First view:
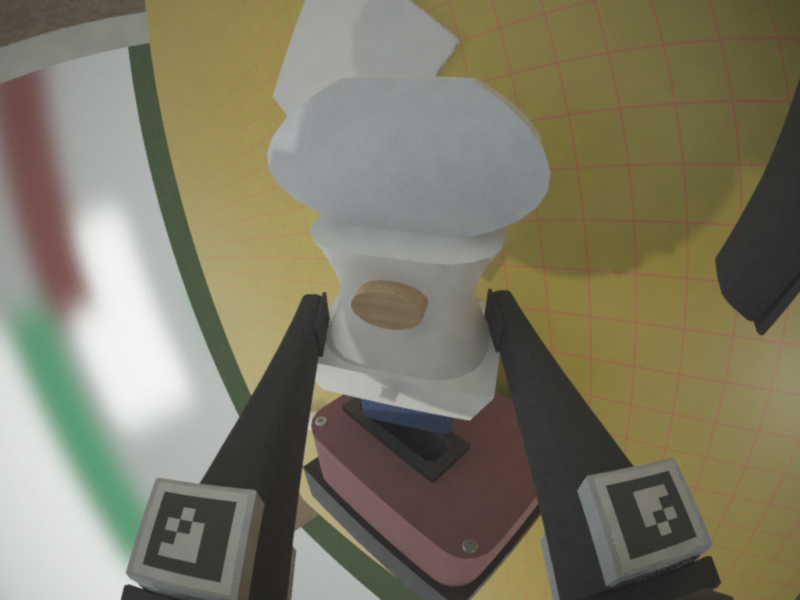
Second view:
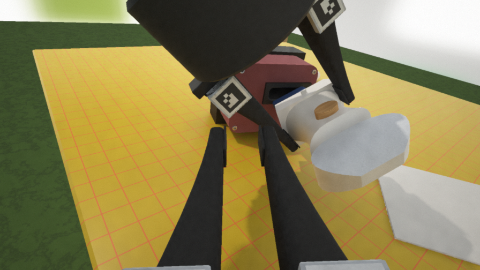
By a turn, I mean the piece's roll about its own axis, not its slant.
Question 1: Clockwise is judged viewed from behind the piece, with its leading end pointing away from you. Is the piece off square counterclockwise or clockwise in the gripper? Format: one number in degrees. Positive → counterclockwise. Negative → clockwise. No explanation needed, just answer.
-17
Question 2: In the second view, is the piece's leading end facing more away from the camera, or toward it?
away
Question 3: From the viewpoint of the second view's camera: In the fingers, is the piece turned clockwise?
yes
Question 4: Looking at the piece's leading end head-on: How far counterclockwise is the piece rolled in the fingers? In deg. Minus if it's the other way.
17
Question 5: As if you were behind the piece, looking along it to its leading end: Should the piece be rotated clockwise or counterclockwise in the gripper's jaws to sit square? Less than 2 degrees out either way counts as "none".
counterclockwise
